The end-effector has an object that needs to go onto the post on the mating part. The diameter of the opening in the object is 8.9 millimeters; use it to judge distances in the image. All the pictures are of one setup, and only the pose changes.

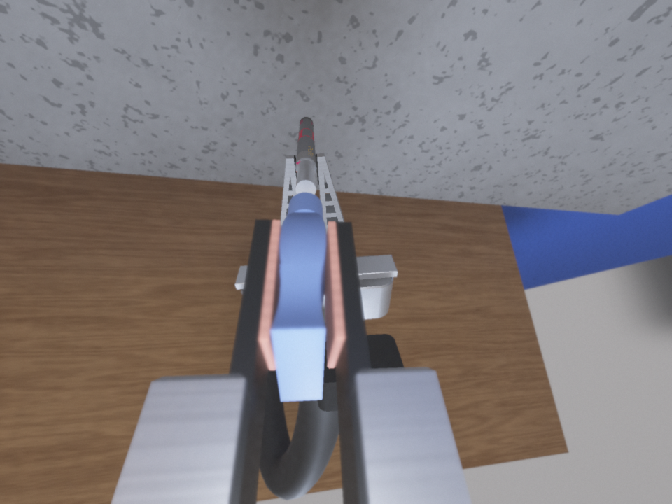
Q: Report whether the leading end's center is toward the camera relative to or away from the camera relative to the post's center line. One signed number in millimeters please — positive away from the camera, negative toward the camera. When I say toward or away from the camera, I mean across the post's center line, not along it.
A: 0.0
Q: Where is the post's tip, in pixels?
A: (305, 189)
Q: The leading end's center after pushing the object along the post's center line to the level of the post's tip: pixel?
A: (305, 189)

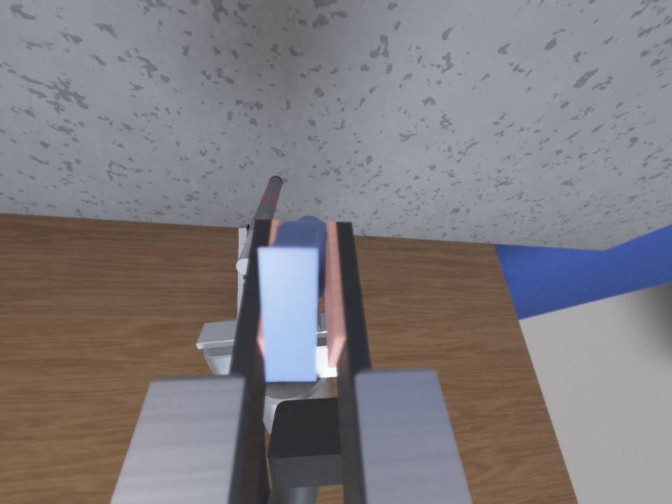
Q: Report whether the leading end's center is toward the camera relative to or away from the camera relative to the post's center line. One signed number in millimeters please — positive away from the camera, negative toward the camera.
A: -25.8
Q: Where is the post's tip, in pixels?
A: (246, 267)
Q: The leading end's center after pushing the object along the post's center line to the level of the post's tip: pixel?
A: (309, 225)

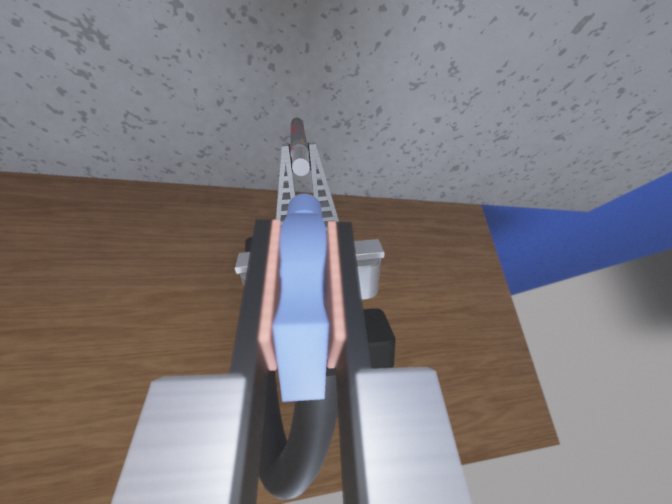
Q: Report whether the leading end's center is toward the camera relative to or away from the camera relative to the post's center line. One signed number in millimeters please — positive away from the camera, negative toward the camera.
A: 3.7
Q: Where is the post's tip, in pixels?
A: (300, 167)
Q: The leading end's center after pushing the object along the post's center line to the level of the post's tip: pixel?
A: (301, 174)

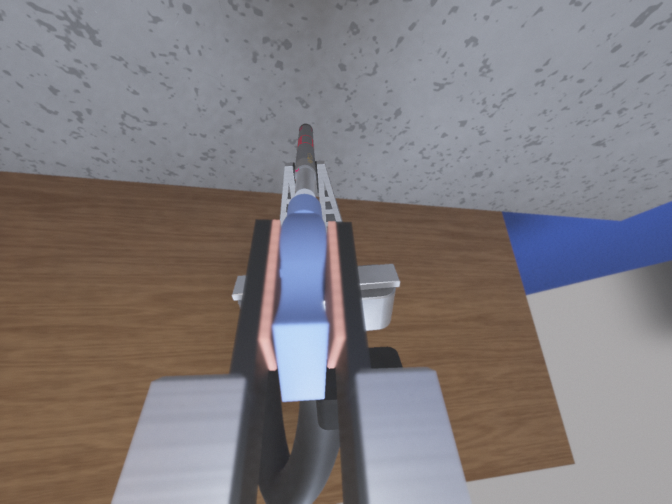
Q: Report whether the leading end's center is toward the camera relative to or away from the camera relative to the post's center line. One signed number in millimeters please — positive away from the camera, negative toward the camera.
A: 0.0
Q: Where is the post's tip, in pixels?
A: (304, 198)
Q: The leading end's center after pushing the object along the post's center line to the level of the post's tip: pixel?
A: (304, 198)

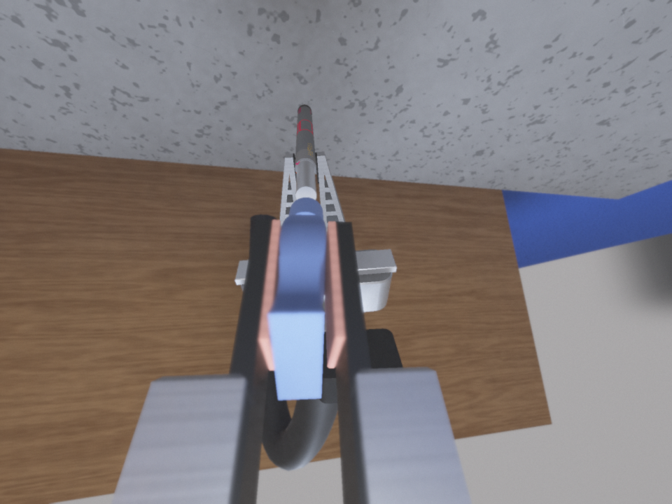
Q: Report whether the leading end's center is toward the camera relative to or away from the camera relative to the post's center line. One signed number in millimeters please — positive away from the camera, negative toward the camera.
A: 0.0
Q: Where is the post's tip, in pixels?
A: (306, 195)
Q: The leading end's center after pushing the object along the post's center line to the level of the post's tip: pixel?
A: (306, 195)
